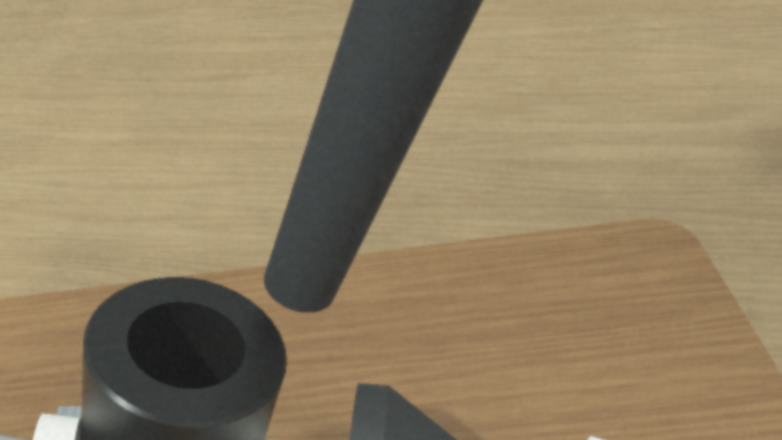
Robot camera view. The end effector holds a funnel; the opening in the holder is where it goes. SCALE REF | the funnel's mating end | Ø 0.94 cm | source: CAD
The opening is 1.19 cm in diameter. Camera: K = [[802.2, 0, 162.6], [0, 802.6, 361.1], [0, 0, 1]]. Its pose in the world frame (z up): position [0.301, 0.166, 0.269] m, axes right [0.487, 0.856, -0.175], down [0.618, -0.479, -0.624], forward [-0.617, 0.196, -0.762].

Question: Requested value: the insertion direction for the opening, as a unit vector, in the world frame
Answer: [-0.09, -0.26, -0.96]

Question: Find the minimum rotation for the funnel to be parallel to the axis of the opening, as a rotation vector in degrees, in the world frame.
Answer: [2, -4, 1]

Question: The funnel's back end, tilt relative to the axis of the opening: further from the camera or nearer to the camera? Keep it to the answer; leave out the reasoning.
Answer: Nearer

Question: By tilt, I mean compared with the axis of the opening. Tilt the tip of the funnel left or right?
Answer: Right

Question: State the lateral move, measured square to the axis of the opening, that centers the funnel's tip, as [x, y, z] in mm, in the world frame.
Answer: [-0.2, -12.5, 3.3]

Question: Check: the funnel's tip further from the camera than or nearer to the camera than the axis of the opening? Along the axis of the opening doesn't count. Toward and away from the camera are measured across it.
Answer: Further

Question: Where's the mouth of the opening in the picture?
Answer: [186, 343]

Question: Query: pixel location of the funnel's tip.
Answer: [299, 285]

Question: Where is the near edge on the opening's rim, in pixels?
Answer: [173, 386]

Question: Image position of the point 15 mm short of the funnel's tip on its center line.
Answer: [347, 167]

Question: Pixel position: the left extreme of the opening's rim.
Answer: [128, 329]

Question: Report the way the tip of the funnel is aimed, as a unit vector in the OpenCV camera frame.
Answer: [-0.15, 0.62, 0.77]

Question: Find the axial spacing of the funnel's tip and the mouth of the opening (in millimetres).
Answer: 3.2 mm

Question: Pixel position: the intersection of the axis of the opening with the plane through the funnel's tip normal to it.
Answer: [190, 320]

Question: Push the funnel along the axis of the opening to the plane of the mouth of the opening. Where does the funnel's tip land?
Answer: [292, 308]
